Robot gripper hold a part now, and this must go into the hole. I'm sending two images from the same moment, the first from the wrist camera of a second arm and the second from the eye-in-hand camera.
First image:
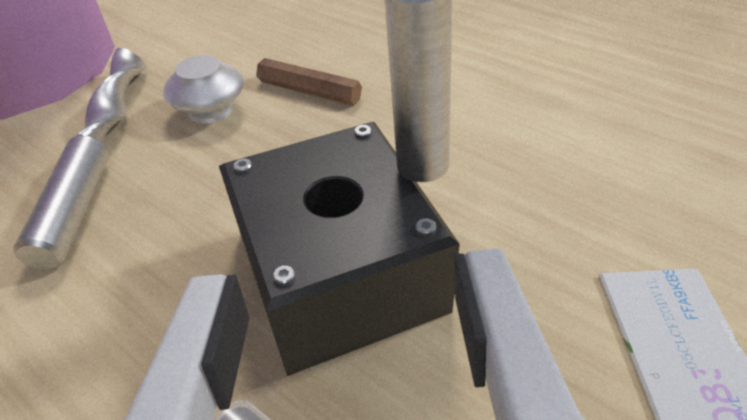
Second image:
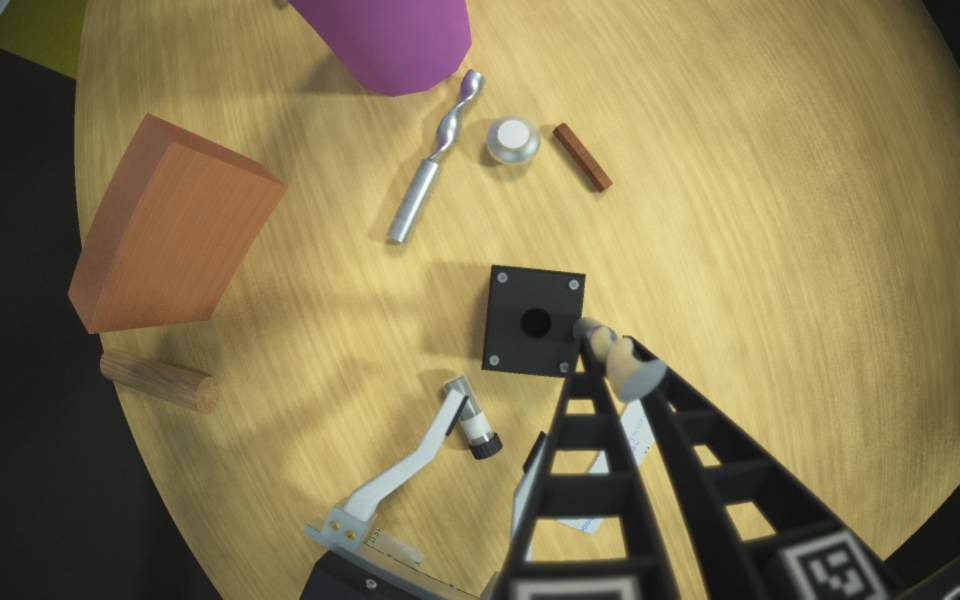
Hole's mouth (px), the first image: (333, 196)
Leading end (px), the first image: (423, 168)
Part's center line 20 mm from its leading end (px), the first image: (421, 98)
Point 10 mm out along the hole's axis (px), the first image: (329, 163)
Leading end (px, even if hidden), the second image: (586, 330)
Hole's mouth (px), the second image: (536, 323)
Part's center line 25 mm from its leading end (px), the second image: (593, 337)
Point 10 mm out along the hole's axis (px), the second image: (537, 325)
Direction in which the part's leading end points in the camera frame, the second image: [0.14, -0.03, 0.99]
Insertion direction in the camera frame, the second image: [0.09, -0.03, 1.00]
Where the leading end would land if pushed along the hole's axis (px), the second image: (585, 330)
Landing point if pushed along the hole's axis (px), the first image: (422, 170)
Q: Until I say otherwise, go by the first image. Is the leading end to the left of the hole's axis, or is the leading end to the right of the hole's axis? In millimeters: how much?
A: 21 mm right
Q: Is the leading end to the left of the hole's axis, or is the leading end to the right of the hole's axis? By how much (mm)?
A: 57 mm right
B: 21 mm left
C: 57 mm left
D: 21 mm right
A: D
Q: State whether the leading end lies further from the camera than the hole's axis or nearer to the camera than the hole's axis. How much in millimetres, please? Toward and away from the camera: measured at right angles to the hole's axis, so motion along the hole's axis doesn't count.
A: 7 mm further
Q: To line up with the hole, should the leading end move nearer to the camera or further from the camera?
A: Nearer
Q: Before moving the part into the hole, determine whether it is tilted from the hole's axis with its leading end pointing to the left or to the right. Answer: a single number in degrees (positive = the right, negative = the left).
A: 3
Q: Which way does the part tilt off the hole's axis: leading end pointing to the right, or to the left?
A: Right
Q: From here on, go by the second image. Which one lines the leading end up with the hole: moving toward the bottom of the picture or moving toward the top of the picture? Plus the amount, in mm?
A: 3 mm up
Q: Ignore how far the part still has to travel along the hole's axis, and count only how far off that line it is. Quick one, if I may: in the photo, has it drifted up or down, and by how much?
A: Down, 3 mm
